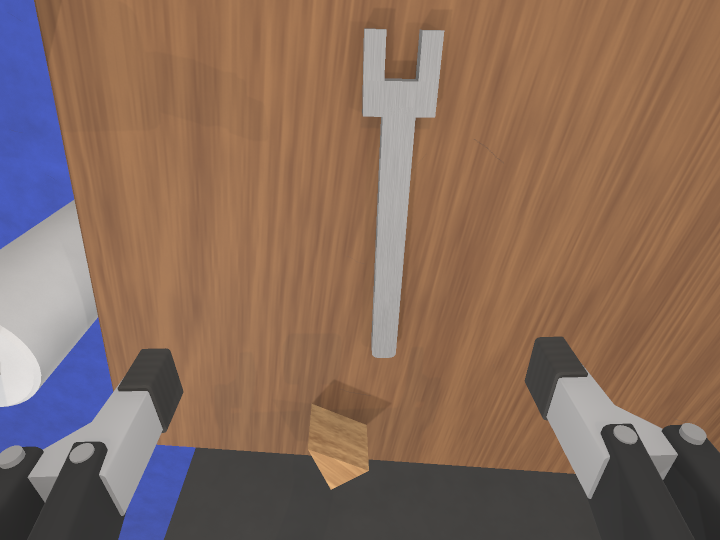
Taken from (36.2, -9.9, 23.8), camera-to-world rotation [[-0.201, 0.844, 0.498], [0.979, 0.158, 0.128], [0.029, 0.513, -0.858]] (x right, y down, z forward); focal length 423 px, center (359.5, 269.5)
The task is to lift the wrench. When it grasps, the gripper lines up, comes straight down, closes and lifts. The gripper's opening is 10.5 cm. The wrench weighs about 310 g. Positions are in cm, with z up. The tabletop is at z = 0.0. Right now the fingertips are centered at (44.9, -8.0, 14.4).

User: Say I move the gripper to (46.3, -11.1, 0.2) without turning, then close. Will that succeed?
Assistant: No.

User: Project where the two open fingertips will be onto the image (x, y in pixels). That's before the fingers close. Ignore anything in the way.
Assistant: (204, 208) and (381, 204)

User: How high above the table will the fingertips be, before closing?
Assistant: 0.2 cm

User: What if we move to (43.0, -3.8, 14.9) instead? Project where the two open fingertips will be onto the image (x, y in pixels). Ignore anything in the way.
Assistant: (325, 353) and (700, 341)

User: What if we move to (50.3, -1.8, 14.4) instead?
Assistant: (348, 495) and (622, 485)

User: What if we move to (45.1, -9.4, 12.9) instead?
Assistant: (147, 336) and (469, 327)

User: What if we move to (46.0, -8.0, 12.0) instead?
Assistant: (199, 345) and (491, 337)

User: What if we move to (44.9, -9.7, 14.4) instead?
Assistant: (116, 363) and (475, 352)

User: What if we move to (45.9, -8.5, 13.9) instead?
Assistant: (165, 378) and (494, 368)
